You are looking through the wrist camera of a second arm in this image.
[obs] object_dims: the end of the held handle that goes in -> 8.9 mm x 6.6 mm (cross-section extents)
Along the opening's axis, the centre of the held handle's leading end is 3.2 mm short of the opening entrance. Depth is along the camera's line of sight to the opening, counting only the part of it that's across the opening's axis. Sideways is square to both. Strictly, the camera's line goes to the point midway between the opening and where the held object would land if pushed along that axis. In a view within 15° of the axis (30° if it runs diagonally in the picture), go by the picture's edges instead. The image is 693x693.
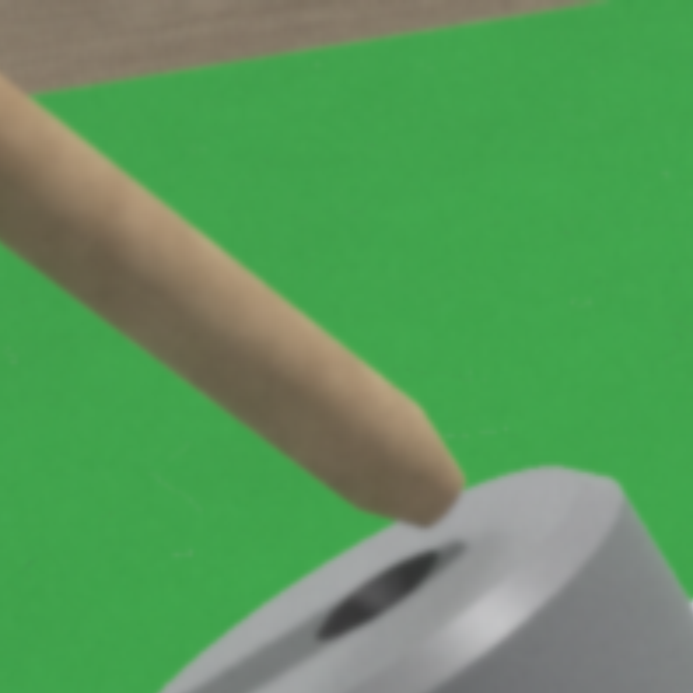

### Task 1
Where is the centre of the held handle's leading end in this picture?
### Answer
[439, 497]

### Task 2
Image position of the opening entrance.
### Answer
[378, 594]

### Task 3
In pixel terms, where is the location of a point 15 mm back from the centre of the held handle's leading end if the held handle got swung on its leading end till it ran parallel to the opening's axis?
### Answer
[292, 273]

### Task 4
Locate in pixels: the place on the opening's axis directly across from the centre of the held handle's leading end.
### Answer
[348, 550]

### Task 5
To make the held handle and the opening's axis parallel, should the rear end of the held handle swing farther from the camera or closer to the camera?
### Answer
Farther

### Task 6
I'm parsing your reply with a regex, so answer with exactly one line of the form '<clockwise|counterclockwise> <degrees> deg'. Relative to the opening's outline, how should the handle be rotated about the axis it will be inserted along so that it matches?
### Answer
clockwise 20 deg

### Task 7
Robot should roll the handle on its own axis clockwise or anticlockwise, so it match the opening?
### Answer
clockwise

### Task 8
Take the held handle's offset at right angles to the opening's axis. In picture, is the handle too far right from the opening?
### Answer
Yes

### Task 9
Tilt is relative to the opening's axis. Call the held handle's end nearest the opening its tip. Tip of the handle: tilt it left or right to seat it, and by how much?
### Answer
Left by 19°

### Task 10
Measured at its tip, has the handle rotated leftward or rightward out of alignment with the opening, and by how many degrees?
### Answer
Rightward, 19°
